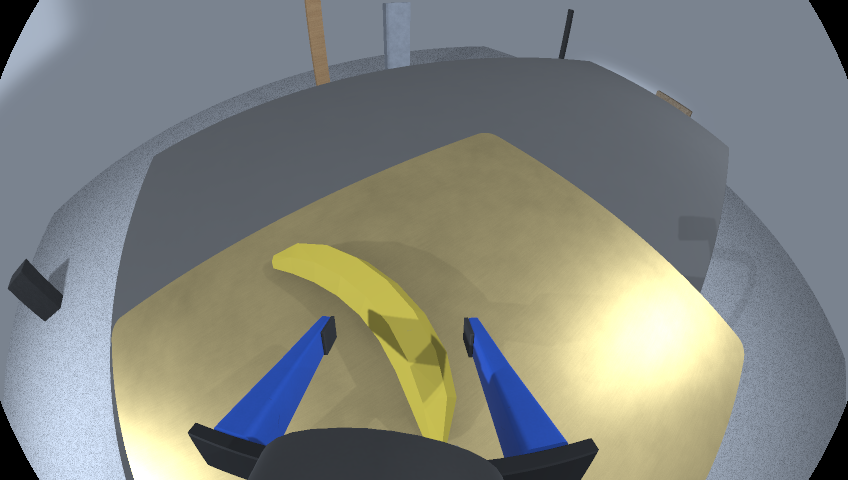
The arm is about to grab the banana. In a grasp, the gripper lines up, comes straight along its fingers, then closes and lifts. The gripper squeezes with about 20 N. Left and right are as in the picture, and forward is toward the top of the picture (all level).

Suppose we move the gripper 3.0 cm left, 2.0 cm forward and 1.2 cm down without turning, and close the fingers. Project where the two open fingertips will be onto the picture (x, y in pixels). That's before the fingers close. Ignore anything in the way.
(302, 302) and (410, 305)

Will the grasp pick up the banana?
No

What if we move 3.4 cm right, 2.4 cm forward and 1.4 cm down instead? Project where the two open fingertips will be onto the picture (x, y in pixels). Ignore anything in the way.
(398, 302) and (508, 300)

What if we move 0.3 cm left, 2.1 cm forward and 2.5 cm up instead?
(326, 271) and (462, 272)

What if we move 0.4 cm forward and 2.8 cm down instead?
(347, 337) and (456, 339)
